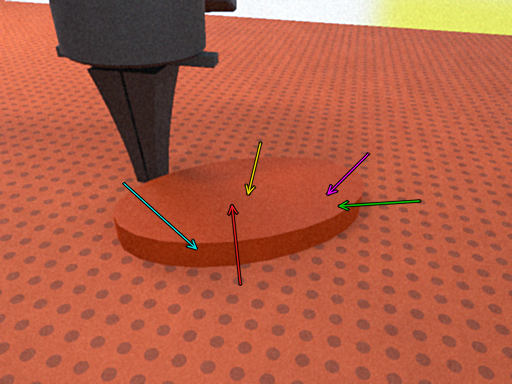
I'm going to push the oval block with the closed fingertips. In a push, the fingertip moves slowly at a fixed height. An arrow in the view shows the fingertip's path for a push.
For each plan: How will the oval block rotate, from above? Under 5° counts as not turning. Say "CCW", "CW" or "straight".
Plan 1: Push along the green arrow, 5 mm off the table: straight
